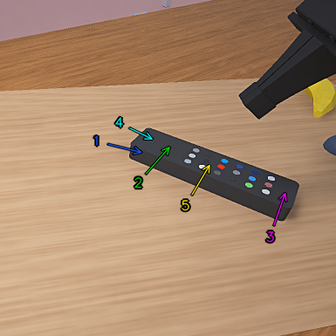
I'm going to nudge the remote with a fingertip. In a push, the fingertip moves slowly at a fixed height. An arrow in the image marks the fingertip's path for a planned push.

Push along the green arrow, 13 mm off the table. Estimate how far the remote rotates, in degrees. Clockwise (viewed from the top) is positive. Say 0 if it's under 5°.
26
